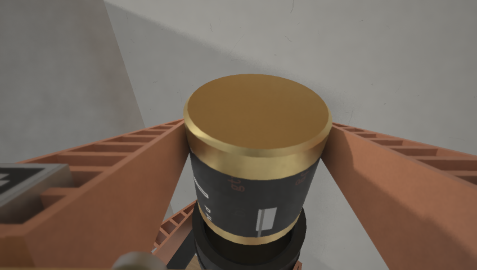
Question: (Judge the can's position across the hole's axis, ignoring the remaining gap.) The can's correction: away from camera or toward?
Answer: Away from the camera.
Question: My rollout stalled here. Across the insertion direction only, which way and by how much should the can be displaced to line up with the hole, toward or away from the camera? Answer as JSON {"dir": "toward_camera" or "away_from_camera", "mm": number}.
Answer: {"dir": "away_from_camera", "mm": 4.3}
